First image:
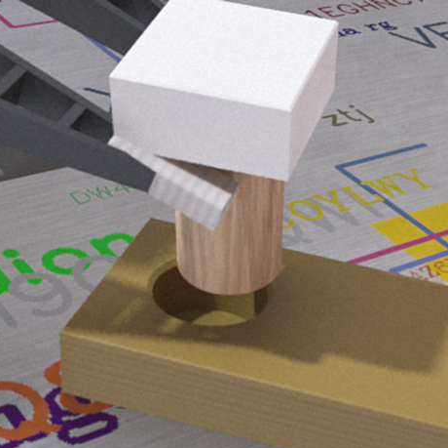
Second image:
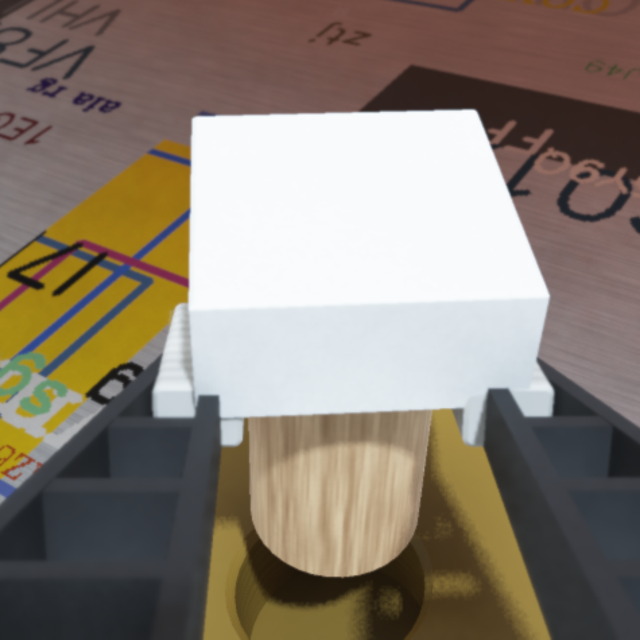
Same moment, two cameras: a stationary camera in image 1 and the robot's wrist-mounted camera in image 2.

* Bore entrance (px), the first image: [210, 288]
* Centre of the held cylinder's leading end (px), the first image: [229, 260]
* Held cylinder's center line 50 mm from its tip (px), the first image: [229, 68]
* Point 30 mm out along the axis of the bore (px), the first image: [217, 177]
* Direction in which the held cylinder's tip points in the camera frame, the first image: [-0.05, 0.72, 0.69]
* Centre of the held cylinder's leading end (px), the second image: [334, 504]
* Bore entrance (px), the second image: [328, 580]
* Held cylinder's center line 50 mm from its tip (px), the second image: [349, 229]
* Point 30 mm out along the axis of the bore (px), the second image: [304, 442]
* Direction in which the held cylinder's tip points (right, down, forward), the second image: [-0.01, 0.79, 0.61]
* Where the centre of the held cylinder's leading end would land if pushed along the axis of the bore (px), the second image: [341, 549]
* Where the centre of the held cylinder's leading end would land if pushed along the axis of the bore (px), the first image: [227, 298]

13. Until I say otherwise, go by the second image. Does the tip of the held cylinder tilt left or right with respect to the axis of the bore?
Left

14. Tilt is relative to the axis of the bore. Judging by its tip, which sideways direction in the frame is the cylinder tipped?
Left

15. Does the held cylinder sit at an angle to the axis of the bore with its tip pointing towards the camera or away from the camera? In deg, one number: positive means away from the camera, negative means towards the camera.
1

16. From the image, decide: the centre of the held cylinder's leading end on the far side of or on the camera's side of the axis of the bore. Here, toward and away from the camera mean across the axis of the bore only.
Far side
